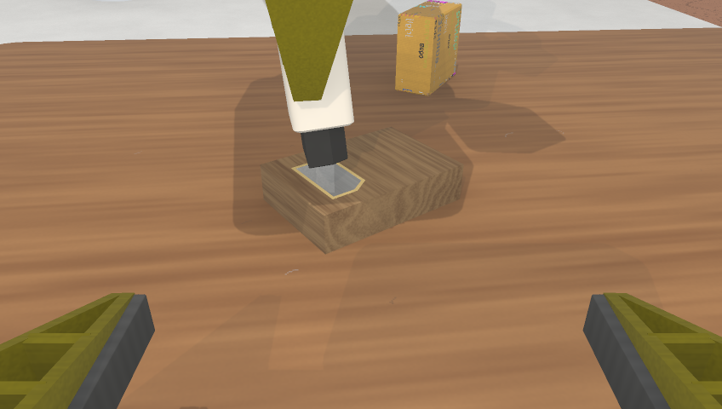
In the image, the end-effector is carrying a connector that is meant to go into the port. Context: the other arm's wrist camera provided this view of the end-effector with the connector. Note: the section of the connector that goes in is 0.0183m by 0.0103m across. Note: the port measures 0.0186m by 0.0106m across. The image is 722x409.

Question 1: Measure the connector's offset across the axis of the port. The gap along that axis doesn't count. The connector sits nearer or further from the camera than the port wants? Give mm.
Further, 3.0 mm.

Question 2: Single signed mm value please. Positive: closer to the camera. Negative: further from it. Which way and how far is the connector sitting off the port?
-3.0

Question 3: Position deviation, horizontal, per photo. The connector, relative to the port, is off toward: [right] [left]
Left

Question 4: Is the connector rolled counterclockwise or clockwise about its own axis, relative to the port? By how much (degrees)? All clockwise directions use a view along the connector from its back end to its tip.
Clockwise, 25°

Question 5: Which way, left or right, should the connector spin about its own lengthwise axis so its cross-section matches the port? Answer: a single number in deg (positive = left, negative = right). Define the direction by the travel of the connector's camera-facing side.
-25

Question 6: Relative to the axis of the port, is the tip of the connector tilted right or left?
Right

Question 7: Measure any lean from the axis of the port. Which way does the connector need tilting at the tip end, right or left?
Left

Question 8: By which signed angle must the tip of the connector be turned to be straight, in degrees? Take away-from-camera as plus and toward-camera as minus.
+8°

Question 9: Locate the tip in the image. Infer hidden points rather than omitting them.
(325, 154)

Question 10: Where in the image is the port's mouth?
(330, 176)

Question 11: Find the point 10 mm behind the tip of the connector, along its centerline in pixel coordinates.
(319, 117)

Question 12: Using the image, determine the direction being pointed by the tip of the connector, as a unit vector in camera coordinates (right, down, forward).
[0.10, 0.91, 0.40]

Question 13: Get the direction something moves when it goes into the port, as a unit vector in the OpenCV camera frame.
[-0.01, 0.85, 0.52]

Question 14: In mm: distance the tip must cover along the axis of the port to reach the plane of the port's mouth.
4.9 mm

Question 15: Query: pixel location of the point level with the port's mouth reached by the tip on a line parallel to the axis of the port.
(325, 171)

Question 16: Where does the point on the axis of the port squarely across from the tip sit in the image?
(330, 159)
